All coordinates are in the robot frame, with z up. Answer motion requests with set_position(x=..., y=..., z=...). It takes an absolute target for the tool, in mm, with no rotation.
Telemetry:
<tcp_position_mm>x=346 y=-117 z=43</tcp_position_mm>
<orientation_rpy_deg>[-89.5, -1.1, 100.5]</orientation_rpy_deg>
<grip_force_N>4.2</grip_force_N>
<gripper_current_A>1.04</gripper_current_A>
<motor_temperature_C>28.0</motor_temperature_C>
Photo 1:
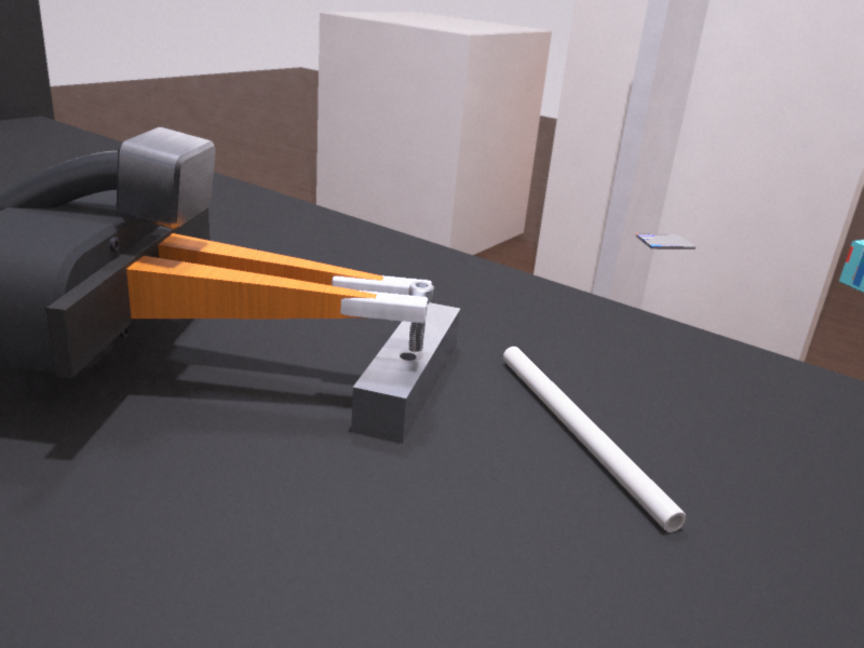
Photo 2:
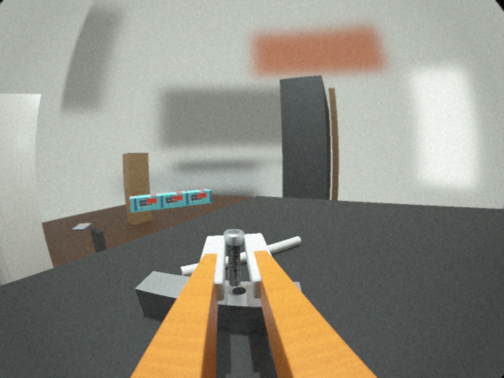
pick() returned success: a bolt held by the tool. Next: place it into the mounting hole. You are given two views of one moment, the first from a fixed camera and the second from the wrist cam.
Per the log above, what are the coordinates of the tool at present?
x=346 y=-117 z=43

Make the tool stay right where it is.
set_position(x=346, y=-117, z=43)

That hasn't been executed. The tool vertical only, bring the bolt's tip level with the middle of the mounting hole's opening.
set_position(x=346, y=-117, z=41)
